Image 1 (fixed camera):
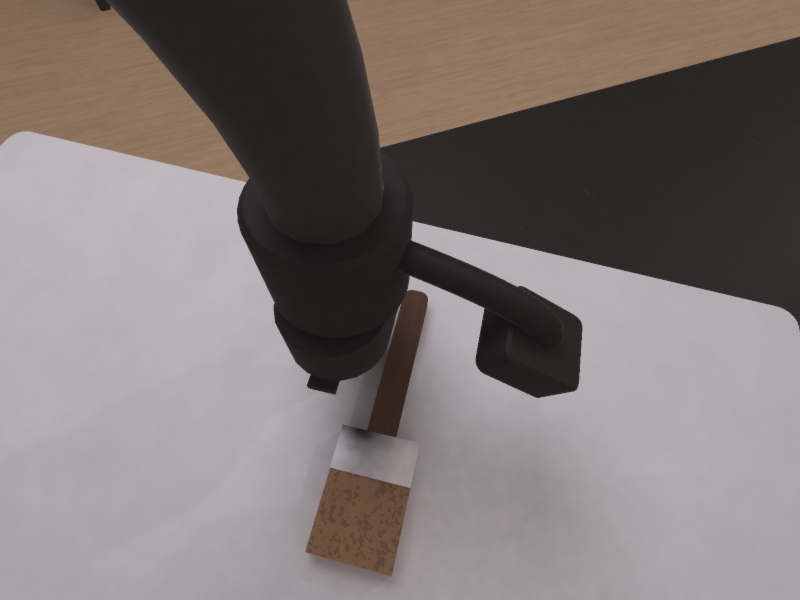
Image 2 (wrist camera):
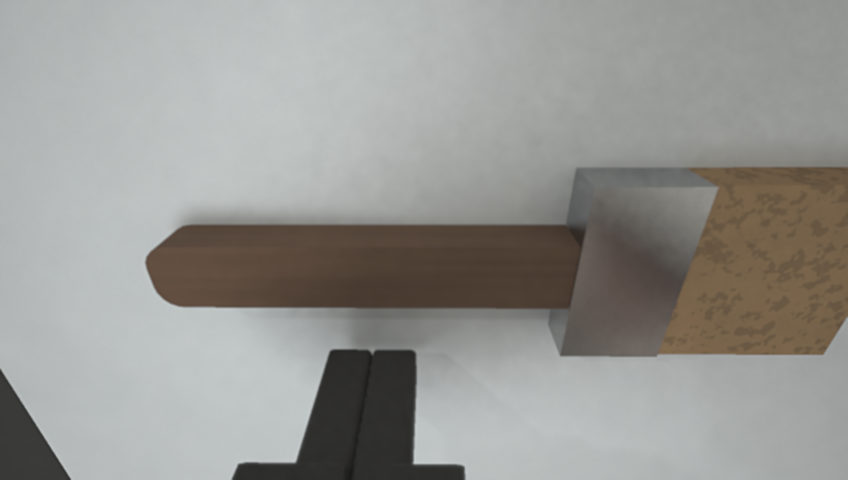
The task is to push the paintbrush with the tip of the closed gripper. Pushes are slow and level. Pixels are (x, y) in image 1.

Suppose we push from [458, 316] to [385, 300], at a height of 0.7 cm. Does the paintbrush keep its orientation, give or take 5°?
No
